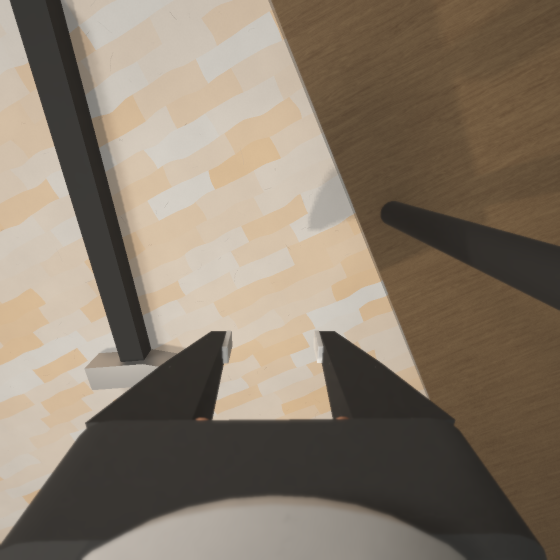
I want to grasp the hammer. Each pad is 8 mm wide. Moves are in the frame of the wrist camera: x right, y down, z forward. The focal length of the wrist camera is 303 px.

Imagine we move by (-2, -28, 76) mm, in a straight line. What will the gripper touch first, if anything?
Nothing

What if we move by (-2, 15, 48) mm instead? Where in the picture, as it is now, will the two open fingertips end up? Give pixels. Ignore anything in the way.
(241, 347) and (302, 346)

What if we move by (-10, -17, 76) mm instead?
(234, 294) and (287, 294)

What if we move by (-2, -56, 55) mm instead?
(241, 235) and (300, 235)

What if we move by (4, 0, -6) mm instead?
(238, 340) and (323, 340)
